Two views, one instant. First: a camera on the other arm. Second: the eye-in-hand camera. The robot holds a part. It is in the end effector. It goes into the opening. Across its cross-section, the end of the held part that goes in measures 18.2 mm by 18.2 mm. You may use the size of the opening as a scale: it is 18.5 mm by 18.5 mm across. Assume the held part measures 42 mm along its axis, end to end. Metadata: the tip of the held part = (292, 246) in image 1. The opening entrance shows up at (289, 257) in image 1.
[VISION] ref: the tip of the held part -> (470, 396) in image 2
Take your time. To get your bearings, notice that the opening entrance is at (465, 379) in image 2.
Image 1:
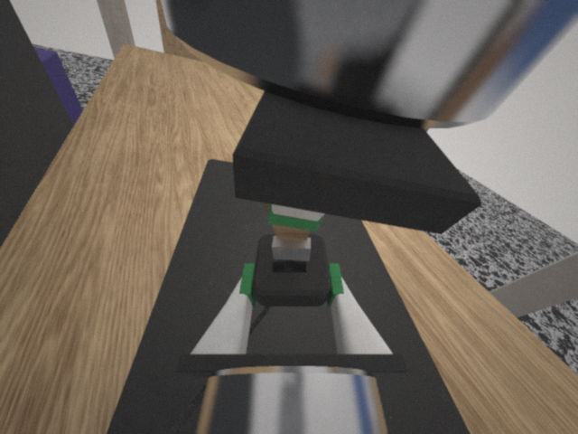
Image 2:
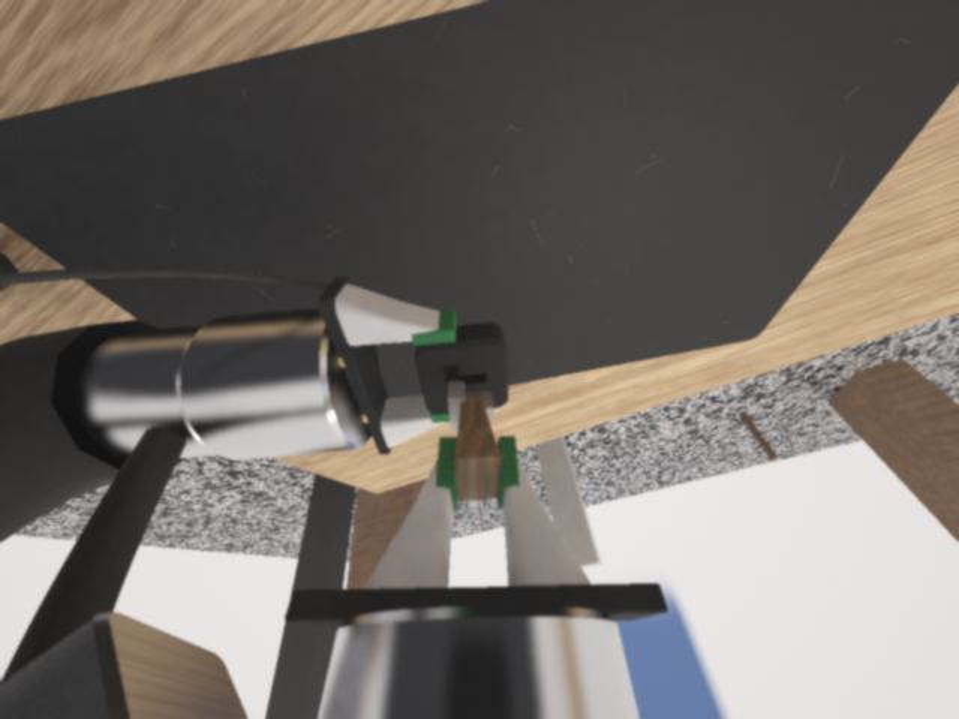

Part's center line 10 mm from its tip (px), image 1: (292, 234)
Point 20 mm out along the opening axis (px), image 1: (288, 235)
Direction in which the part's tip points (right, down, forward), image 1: [0.01, 0.70, 0.72]
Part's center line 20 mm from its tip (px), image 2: (473, 430)
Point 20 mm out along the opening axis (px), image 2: (468, 411)
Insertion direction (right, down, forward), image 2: [-0.09, -0.60, 0.79]
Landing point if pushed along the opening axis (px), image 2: (469, 382)
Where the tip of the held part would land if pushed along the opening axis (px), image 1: (292, 256)

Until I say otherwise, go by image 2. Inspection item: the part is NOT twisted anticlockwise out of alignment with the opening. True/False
True

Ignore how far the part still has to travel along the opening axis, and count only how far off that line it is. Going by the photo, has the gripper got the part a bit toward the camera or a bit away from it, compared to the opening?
A bit away from the camera, 2 mm.

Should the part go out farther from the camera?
No

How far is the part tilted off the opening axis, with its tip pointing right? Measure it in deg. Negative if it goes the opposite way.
0

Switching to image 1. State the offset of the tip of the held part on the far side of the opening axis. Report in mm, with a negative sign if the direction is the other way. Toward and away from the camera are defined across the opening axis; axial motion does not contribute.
1

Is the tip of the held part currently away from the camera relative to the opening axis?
Yes

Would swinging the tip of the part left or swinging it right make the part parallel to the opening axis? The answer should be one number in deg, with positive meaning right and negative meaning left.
-1
